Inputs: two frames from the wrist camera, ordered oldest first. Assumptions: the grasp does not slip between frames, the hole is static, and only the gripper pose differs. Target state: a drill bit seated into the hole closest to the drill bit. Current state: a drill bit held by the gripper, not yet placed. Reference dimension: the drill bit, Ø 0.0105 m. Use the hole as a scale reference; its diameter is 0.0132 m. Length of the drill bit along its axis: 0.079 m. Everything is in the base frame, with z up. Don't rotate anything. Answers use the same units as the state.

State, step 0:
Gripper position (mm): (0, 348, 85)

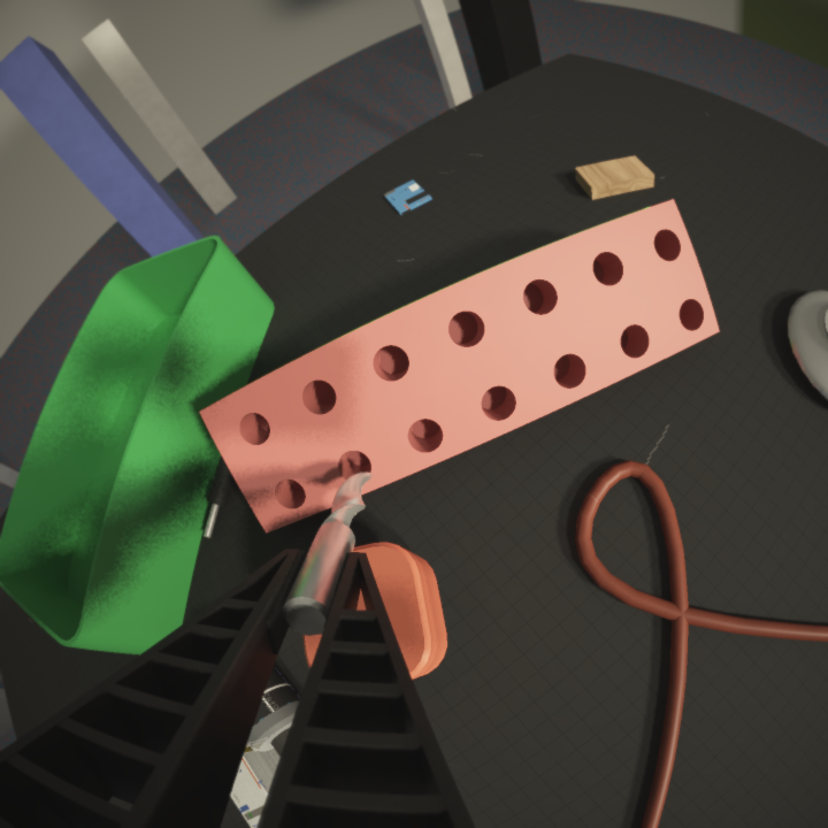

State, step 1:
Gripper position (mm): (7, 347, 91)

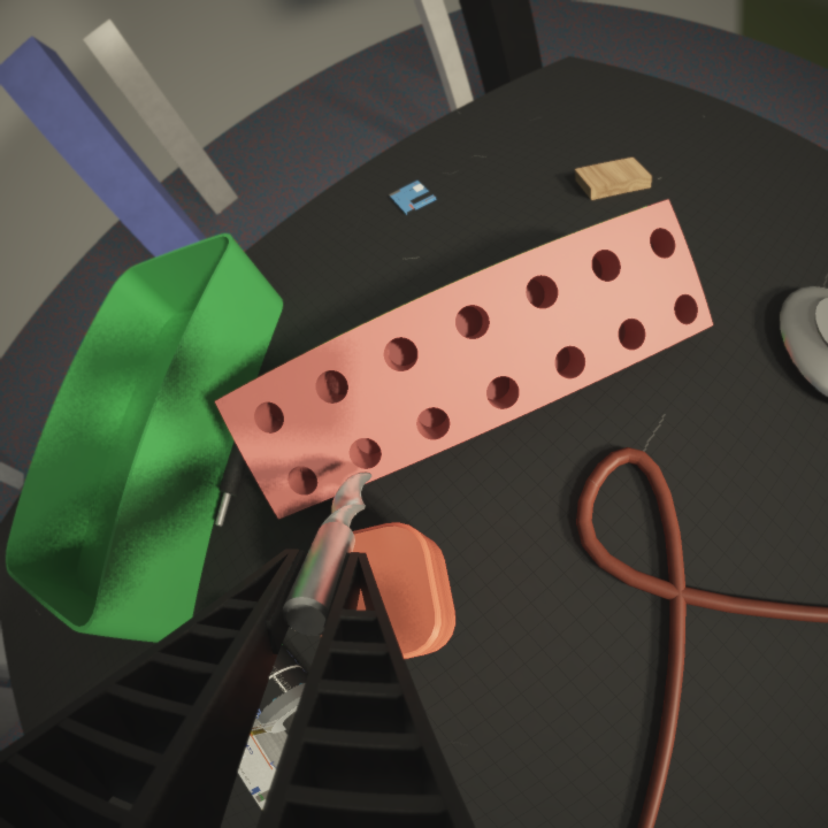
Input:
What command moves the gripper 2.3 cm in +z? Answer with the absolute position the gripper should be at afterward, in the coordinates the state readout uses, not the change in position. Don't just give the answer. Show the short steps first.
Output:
Now at (7, 347, 91)
Move by (0, 0, 23)
x: 7 + 0 = 7
y: 347 + 0 = 347
z: 91 + 23 = 114
Final answer: (7, 347, 114)
